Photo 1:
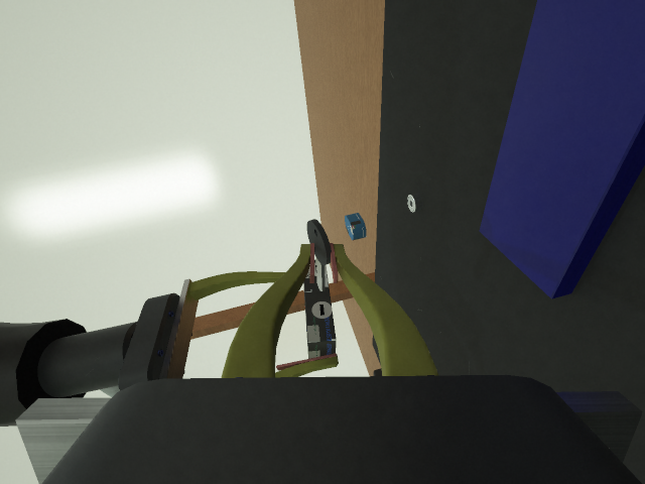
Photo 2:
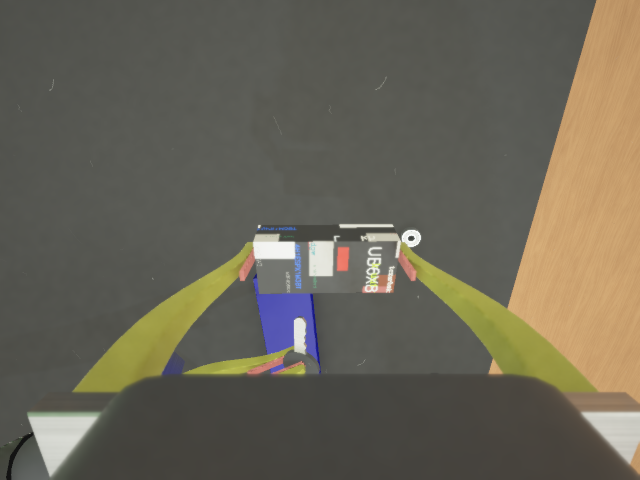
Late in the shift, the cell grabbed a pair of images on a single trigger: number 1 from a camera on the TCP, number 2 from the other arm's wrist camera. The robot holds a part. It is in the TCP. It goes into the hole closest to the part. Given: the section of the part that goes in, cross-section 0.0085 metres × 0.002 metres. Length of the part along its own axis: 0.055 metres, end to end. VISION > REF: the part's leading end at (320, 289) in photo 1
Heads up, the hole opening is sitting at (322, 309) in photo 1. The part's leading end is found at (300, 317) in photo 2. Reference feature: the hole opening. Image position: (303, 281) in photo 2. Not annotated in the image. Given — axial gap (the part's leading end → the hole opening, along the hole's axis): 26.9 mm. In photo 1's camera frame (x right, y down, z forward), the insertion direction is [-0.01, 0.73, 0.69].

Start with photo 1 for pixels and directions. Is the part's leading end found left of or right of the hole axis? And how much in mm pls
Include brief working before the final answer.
Tip at (320, 289), hole at (322, 309)
Gap along the axis ≈ 26.9 mm
Pushed straight in, it lands at (320, 312)
Its miss has a component of 1.2 px left
Scale that way ≈ 1.41 px/mm
Offset = 1.2 / 1.41 = 0.9 mm
Final answer: Left, 0.9 mm
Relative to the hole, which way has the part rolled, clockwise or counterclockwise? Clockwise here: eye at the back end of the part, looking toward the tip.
Counterclockwise
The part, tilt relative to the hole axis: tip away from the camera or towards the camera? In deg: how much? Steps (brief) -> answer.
If it were straight, the part would be seen about 38° from end-on
It's seen about 37° from end-on
Its back end leans 38 - 37 = 1° towards the camera, so its tip points away from the camera
Final answer: Away, 1°
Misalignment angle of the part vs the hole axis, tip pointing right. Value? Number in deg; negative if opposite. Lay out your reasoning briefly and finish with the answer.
Tip at (320, 289)
50 mm back along its center line: (318, 232)
If it were straight, that would be at (321, 230)
The difference has a component of 2.7 px left
At about 1.86 px/mm, that's 2.7 / 1.86 = 1.5 mm
Its back end leans asin(1.5 / 50) = 2° that way, so its tip points right
Final answer: +2
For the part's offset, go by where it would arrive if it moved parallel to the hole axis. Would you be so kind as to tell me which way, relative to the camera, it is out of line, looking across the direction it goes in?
Toward the camera
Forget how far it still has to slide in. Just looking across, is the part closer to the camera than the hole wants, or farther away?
closer
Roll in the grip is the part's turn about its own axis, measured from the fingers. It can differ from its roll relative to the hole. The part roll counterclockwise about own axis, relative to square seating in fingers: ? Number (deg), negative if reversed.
+25
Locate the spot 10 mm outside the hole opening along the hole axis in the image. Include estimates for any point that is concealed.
(322, 301)
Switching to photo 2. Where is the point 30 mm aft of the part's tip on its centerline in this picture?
(301, 352)
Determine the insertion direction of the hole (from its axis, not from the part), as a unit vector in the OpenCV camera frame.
[0.00, -0.87, -0.49]
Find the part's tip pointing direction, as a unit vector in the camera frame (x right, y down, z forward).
[0.02, -0.89, -0.46]
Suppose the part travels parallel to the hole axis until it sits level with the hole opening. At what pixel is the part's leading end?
(299, 282)
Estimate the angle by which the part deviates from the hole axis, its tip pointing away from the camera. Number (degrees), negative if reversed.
+2
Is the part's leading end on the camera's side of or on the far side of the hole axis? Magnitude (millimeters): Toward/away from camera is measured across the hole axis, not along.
Camera's side, 1.0 mm
